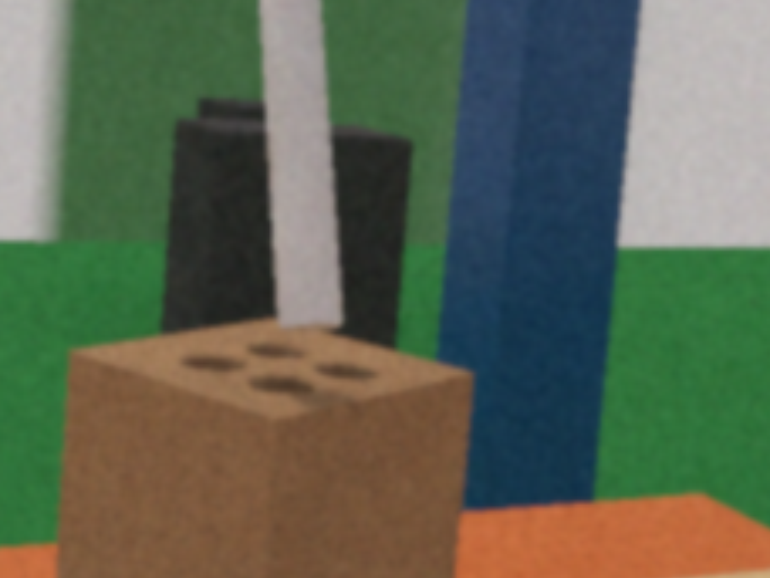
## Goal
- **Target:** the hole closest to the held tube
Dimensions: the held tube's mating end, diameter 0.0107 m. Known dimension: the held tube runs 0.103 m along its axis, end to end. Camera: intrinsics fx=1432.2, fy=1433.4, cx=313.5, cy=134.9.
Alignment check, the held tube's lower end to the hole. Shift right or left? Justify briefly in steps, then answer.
Lower end at [310, 327], hole at [283, 383]
Gap along the axis ≈ 10.5 mm
Pushed straight in, it lands at [305, 388]
Its miss has a component of 23.3 px right
Scale that way ≈ 5.91 px/mm
Offset = 23.3 / 5.91 = 3.9 mm
Answer: Left
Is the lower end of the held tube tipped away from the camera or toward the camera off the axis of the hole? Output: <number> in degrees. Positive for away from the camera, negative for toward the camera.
-20
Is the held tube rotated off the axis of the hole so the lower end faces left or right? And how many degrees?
Right, 8°
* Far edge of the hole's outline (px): [283, 375]
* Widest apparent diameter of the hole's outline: 67 px
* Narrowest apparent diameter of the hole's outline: 17 px
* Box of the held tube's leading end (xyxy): [282, 323, 339, 331]
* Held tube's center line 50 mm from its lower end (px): [292, 45]
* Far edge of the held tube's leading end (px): [311, 331]
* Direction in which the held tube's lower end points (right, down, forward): [0.06, 0.96, -0.26]
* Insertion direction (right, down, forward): [-0.08, 0.99, 0.08]
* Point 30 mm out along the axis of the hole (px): [296, 208]
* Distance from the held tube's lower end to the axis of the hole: 4.5 mm
